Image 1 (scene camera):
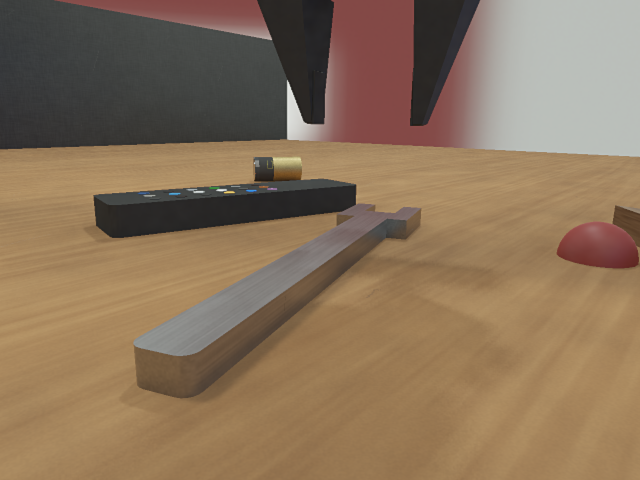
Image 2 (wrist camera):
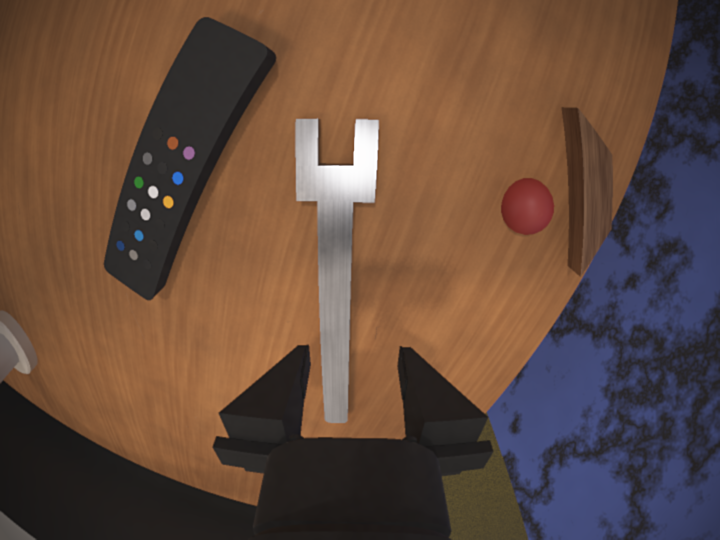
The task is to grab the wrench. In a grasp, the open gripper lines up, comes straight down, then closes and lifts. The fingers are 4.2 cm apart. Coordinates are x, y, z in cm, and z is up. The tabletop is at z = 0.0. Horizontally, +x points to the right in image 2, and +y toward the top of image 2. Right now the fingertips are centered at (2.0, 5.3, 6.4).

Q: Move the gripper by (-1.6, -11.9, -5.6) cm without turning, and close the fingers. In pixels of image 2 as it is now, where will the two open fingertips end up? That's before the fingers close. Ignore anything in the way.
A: (312, 414) and (362, 415)

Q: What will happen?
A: It swings in the fingers, since they grip too far from its center of mass.
